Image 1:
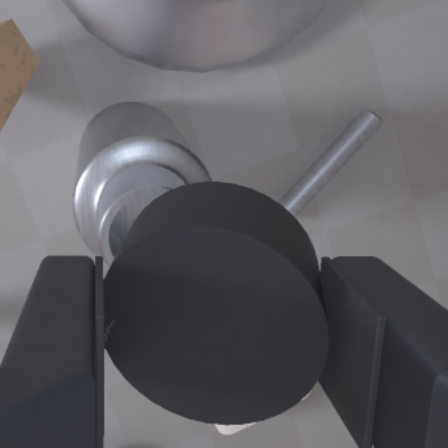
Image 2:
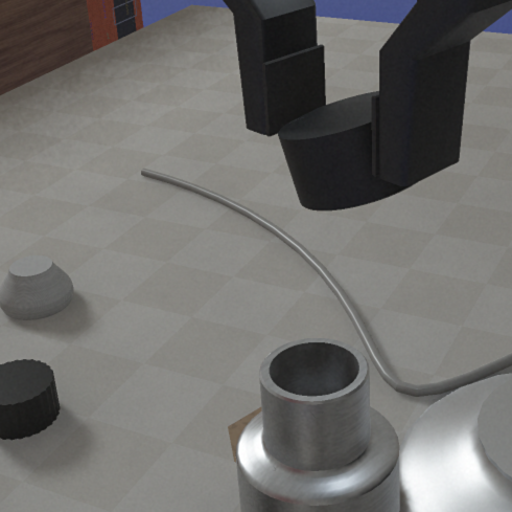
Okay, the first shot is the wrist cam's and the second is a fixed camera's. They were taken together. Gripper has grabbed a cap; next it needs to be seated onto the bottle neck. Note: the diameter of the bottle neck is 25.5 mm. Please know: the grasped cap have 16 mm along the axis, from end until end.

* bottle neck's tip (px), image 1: [152, 237]
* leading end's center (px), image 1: [216, 270]
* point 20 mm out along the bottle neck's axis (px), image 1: [162, 275]
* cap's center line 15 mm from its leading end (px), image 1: [206, 326]
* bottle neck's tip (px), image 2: [314, 368]
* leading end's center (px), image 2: [365, 182]
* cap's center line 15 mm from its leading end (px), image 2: [346, 117]
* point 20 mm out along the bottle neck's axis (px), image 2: [311, 293]
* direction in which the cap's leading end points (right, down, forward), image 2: [0.29, 0.91, 0.29]
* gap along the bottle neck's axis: 44.3 mm
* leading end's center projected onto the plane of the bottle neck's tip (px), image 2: [368, 354]
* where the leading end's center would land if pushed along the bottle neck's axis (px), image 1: [177, 186]

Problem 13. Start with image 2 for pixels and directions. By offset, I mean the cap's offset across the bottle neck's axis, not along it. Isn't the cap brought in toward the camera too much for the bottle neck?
No

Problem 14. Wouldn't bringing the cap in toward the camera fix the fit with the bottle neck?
Yes

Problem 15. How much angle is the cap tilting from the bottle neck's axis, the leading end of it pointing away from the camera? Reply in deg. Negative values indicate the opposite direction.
-8

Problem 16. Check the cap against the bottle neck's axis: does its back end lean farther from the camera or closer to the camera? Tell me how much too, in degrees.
farther, 8°

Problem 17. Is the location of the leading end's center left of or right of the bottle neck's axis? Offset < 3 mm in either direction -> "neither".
right

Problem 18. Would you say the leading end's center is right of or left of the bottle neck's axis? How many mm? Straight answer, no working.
right, 12.6 mm

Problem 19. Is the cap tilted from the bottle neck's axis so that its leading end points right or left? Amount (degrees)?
right, 15°

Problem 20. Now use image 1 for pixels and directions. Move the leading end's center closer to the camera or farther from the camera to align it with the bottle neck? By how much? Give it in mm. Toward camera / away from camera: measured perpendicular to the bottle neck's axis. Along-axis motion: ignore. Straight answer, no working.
farther, 9.9 mm

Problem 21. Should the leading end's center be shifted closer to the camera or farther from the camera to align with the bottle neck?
farther
